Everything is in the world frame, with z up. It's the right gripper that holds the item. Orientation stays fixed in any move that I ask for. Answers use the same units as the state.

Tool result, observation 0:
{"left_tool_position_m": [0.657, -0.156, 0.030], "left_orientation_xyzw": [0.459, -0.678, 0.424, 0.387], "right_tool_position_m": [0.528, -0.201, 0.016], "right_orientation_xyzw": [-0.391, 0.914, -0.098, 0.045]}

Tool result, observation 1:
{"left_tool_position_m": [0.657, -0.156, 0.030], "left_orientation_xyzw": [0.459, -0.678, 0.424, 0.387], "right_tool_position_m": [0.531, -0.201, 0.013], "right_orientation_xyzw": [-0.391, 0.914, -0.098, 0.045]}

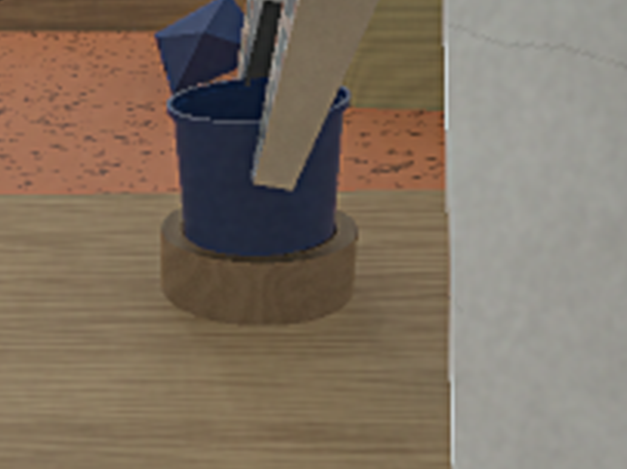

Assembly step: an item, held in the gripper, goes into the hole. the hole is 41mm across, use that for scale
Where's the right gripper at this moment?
[0.531, -0.201, 0.013]
